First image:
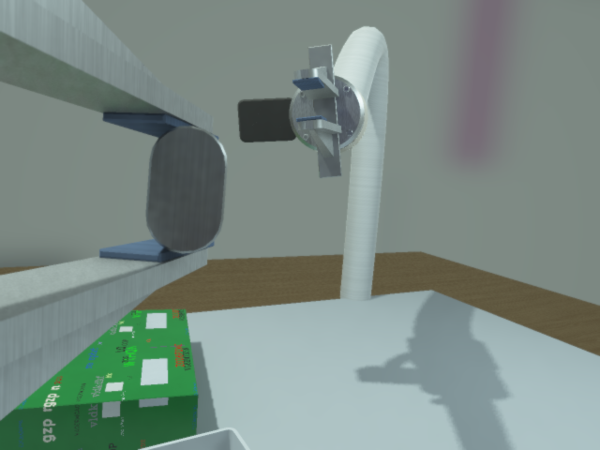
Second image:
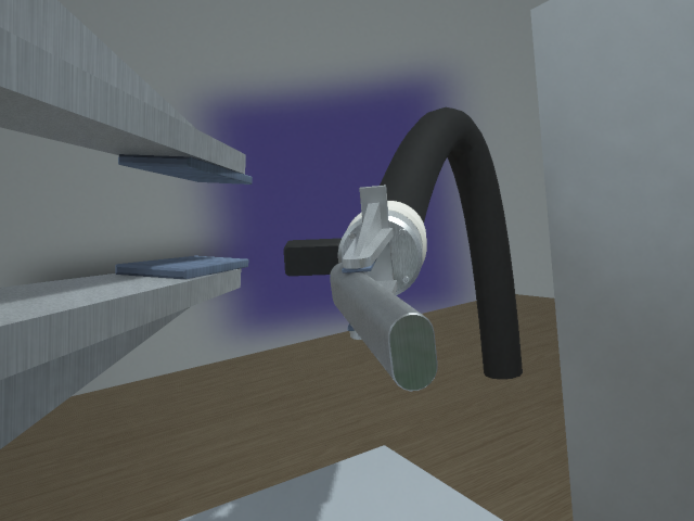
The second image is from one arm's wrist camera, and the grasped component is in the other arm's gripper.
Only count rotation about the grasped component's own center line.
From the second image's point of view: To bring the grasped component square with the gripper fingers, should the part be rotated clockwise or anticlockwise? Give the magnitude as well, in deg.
clockwise, 2.0°
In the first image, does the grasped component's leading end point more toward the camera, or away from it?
away
